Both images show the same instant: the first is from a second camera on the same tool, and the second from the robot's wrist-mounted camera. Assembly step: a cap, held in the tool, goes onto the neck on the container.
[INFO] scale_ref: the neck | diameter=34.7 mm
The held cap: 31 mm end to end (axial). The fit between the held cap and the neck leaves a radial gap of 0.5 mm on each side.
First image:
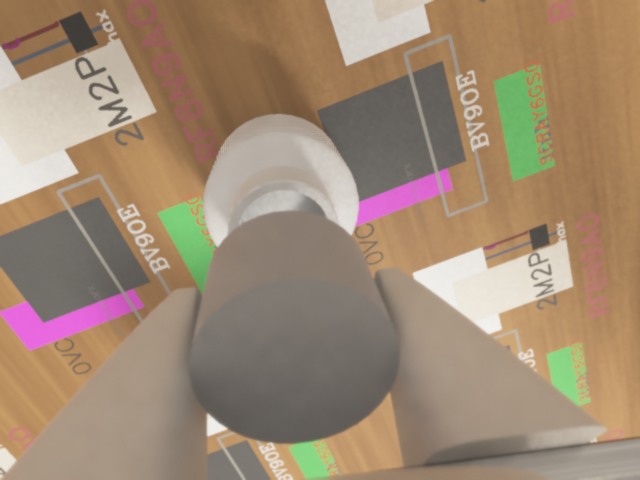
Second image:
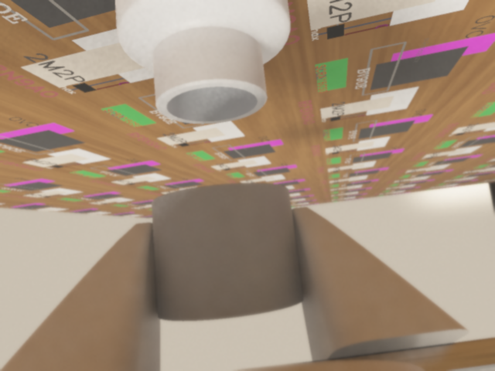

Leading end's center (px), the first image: x=288, y=284
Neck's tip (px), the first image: x=284, y=234
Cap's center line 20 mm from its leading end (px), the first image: x=293, y=333
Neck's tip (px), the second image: x=212, y=106
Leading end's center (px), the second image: x=221, y=197
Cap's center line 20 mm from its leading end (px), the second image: x=227, y=265
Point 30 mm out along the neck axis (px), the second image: x=221, y=200
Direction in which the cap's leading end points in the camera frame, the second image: [-0.11, -0.98, 0.19]
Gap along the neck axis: 0.0294 m
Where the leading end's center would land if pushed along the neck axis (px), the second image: x=212, y=104
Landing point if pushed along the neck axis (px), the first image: x=284, y=238

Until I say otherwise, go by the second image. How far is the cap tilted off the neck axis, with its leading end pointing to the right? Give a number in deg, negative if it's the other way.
0

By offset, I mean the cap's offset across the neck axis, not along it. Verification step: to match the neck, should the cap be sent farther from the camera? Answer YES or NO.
YES

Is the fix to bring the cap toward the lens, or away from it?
Away from the lens, 1.3 mm.

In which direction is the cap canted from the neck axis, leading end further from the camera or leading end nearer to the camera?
Further
